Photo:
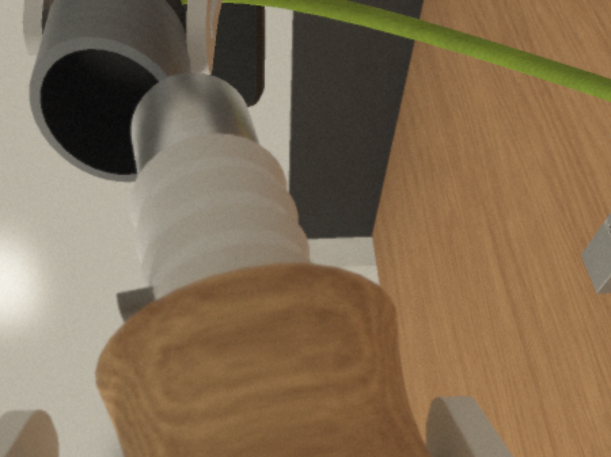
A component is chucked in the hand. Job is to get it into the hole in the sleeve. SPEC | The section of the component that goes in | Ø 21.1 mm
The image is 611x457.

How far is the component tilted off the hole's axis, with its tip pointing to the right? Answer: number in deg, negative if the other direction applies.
-11
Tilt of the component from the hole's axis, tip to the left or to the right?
left
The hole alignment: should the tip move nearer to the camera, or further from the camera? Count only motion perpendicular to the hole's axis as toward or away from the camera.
further
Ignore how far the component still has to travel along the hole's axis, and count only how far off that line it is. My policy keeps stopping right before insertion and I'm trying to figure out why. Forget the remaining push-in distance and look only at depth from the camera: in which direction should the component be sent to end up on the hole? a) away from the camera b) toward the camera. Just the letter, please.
a
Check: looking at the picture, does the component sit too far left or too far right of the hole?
Too far right
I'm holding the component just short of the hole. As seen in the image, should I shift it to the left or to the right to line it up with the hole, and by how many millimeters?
To the left, 14.1 mm
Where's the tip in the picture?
(191, 130)
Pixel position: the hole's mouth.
(110, 119)
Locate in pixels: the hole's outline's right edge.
(176, 134)
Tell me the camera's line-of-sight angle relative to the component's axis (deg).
36
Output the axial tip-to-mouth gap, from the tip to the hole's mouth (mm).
5.0
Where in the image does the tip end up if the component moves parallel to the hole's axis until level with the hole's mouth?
(192, 112)
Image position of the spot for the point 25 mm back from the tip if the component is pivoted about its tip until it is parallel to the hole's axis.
(185, 237)
